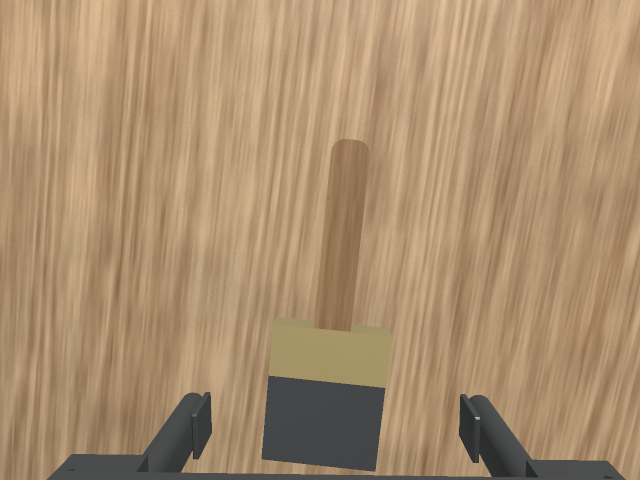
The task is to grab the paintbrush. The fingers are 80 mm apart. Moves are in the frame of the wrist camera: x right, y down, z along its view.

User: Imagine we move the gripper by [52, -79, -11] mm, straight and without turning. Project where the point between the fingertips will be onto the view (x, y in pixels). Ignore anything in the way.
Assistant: [511, 162]

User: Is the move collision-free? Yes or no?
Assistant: Yes
